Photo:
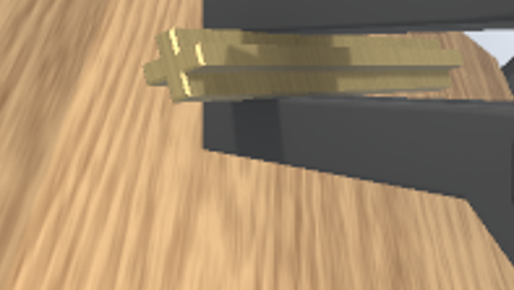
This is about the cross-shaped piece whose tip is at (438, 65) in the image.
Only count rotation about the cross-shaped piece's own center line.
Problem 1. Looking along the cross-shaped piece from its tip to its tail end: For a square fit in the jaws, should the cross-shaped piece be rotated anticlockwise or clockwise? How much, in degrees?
18 degrees anticlockwise
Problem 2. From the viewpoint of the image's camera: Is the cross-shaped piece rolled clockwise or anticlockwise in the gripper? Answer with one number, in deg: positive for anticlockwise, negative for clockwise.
18
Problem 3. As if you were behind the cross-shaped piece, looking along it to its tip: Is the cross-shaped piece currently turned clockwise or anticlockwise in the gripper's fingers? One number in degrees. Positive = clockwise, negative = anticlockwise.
-18
